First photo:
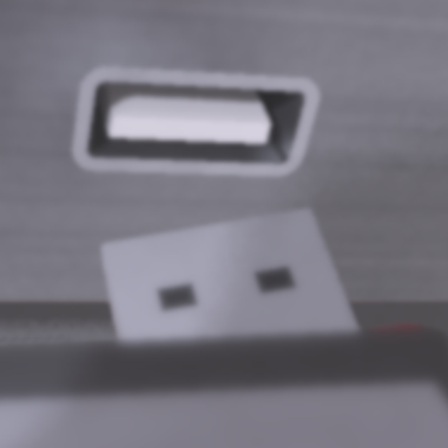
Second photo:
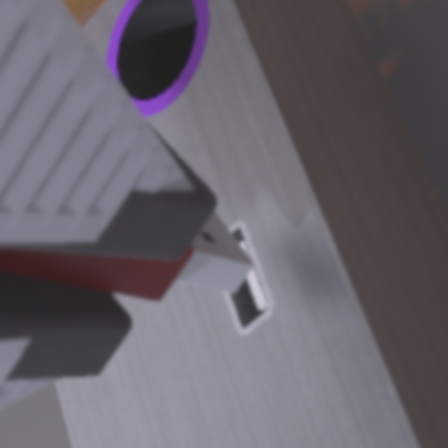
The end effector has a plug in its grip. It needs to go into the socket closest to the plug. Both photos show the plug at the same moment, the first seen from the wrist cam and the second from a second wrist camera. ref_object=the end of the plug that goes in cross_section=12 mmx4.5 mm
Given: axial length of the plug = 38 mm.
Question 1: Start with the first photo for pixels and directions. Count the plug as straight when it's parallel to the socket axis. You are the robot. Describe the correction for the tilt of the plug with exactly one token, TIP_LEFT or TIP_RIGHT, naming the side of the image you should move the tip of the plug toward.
TIP_LEFT
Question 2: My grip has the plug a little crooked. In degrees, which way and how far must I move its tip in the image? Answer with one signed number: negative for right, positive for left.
2°
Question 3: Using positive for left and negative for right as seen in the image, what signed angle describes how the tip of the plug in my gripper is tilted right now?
-2°
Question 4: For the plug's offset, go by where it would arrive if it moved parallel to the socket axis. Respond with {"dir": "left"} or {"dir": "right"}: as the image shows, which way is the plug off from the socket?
{"dir": "left"}
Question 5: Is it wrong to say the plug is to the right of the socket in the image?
Yes
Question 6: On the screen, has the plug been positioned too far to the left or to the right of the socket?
It has been positioned too far to the left.
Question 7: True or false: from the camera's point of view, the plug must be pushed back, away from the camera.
False
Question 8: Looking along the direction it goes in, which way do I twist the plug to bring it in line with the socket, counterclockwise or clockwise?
Twist it 15° clockwise.
